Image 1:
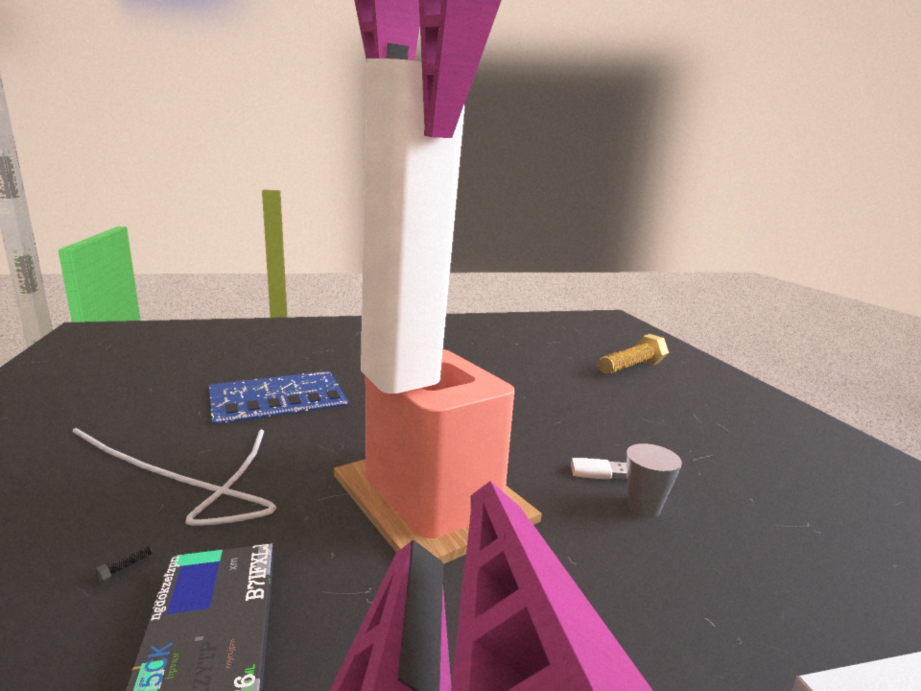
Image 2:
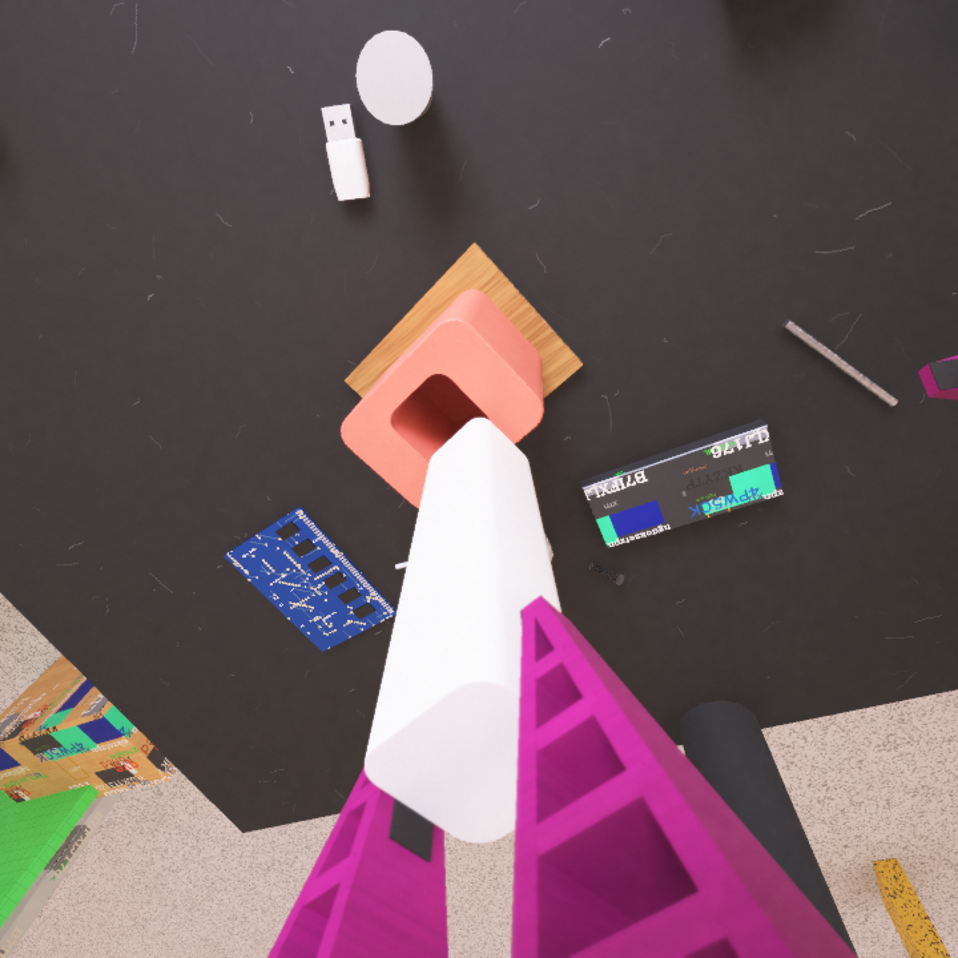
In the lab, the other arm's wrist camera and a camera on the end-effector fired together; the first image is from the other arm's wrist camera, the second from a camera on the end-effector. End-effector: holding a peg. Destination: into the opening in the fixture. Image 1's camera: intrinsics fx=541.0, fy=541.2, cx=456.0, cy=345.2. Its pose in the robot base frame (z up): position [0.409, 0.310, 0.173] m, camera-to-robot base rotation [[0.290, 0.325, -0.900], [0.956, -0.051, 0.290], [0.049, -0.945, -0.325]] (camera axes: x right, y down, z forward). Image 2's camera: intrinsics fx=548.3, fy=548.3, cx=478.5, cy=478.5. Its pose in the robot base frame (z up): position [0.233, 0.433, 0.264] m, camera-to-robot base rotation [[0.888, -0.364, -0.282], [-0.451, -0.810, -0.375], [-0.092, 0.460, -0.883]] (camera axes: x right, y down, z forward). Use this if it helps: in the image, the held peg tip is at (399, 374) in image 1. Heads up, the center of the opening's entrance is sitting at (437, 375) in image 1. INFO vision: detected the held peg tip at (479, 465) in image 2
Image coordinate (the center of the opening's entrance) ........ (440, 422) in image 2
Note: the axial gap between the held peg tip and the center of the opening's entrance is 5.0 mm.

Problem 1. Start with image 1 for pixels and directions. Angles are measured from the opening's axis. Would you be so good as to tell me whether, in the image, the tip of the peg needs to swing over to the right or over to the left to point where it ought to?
It needs to swing 2° over to the right.
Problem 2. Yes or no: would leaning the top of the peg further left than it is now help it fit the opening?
yes
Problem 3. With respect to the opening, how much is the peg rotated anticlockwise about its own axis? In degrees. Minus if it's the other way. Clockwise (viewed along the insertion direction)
0
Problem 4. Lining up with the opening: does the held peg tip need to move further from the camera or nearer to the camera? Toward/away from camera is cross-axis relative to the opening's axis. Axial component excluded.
further
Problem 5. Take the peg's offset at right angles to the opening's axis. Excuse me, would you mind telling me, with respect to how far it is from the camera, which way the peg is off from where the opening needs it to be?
Too near the camera
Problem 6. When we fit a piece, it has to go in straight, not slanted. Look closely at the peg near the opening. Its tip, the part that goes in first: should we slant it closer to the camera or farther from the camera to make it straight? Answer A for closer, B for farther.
A
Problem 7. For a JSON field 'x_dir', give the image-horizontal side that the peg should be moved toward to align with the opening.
right
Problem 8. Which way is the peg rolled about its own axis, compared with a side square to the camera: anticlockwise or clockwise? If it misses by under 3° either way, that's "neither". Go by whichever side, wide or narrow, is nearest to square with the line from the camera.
anticlockwise
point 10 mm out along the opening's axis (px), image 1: (438, 356)
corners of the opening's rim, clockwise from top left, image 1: (395, 370), (446, 360), (480, 380), (426, 392)
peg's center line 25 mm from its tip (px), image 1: (402, 325)
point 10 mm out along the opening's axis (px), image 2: (435, 433)
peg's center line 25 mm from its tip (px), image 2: (479, 493)
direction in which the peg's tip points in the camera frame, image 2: [0.00, -0.41, 0.91]
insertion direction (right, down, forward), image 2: [0.09, -0.46, 0.88]
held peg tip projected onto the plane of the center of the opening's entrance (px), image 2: (480, 459)
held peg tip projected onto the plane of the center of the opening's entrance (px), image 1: (399, 383)
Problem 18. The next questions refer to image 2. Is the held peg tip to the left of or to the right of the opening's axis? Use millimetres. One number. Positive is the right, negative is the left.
19.0
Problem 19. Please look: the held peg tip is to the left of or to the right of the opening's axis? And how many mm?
19.0 mm right
